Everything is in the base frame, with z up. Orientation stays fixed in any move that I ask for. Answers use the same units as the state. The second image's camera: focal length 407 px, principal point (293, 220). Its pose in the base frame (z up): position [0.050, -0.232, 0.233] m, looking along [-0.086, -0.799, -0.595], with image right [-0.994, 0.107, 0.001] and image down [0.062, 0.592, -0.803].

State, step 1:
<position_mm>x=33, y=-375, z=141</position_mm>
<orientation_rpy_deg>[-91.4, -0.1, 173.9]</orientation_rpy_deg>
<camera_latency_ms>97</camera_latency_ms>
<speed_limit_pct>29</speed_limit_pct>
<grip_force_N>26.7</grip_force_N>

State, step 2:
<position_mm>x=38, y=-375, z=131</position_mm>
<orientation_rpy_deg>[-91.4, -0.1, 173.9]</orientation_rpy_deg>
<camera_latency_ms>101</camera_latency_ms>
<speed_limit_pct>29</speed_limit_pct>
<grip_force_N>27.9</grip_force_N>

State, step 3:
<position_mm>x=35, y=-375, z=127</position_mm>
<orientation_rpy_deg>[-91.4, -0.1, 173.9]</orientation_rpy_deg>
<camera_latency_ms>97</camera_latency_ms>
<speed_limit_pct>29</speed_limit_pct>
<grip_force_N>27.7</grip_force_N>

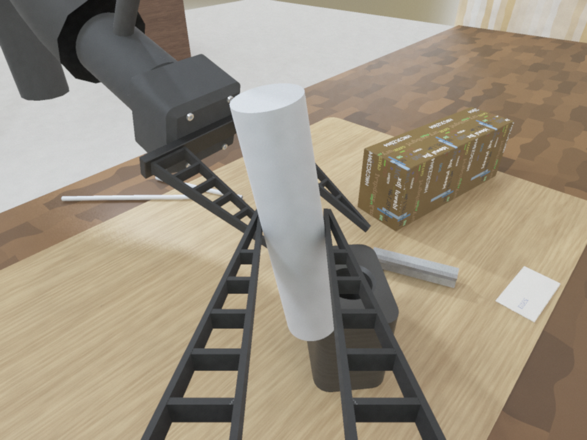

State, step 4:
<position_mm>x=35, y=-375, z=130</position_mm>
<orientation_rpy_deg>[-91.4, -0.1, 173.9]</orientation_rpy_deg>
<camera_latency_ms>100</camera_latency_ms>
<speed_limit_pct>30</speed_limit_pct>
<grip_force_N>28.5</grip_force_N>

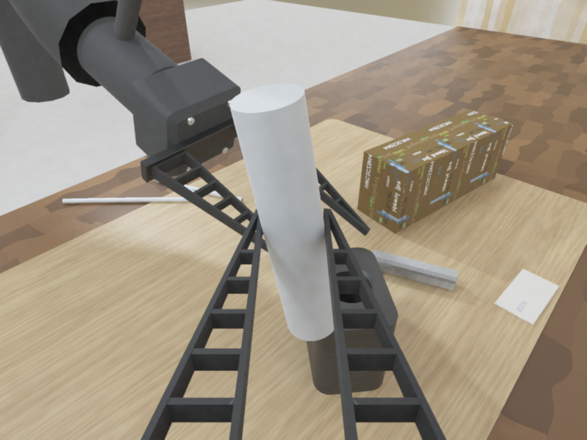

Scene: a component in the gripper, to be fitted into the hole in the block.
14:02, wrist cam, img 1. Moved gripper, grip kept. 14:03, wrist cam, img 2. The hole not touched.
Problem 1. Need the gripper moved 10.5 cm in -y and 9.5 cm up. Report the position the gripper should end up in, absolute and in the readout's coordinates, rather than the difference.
x=35, y=-480, z=225
